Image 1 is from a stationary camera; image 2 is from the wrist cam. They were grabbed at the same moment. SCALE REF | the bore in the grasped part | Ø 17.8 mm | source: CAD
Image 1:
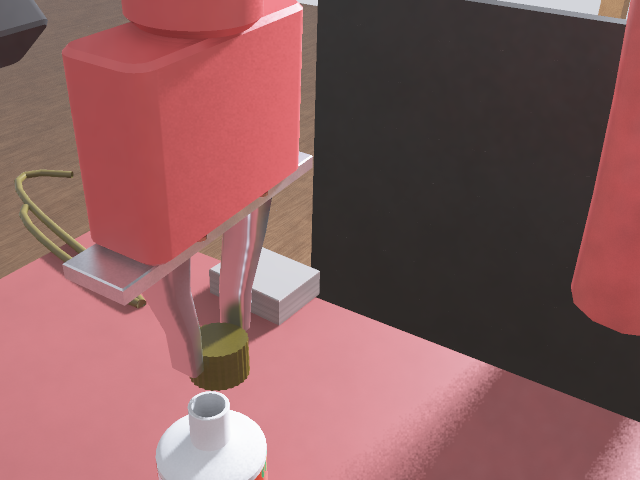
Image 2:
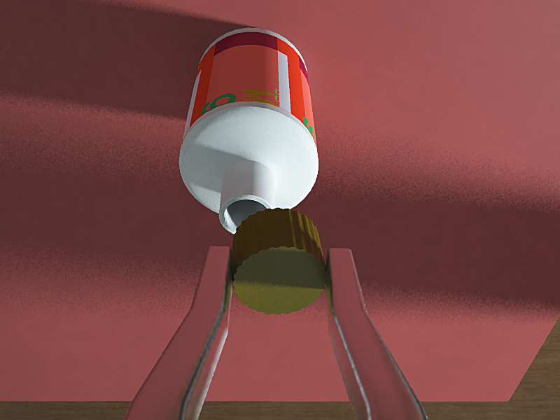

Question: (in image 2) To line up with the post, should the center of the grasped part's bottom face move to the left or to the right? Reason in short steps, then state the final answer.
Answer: Leading end at (275, 242), post at (246, 217)
Gap along the axis ≈ 10.7 mm
Pushed straight on, it lands at (275, 216)
Its miss has a component of 28.3 px to the right
Scale that way ≈ 3.48 px/mm
Offset = 28.3 / 3.48 = 8.1 mm
Answer: Left
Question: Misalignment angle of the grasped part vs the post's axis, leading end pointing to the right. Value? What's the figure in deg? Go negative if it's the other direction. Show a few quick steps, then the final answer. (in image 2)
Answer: Leading end at (275, 242)
10 mm back along its center line: (278, 267)
If it were straight, that would be at (276, 269)
The difference has a component of 2.2 px to the right
At about 3.87 px/mm, that's 2.2 / 3.87 = 0.6 mm
Its tail end leans asin(0.6 / 10) = 3° that way, so its leading end points to the left
Answer: -3
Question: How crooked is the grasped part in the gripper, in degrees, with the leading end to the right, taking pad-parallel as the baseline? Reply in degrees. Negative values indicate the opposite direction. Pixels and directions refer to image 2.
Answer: -5
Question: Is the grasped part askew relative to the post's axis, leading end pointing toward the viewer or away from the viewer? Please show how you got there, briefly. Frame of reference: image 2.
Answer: If it were straight, the grasped part would be seen about 44° from end-on
It's seen about 41° from end-on
Its tail end leans 44 - 41 = 3° toward the viewer, so its leading end points away from the viewer
Answer: Away
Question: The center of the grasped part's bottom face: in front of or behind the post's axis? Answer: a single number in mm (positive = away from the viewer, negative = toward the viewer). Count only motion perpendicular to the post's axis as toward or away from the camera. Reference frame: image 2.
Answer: -0.4
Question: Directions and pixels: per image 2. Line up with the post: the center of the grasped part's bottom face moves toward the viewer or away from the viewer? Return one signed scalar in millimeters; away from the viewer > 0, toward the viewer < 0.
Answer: +0.4
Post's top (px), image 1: (208, 405)
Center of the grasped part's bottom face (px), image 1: (219, 372)
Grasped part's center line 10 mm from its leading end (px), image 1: (218, 350)
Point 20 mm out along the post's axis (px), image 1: (205, 365)
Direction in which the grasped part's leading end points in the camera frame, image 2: [-0.08, -0.60, 0.80]
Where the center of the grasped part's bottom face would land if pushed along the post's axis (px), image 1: (220, 392)
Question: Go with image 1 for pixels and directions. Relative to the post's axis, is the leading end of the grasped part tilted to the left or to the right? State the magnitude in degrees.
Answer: 1° right
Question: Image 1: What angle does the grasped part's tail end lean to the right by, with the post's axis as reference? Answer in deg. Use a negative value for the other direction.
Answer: -1
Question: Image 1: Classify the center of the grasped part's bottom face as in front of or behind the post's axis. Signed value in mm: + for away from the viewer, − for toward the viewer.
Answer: +6.4
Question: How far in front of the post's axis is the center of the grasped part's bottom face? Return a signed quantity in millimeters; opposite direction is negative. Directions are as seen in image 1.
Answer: -6.4
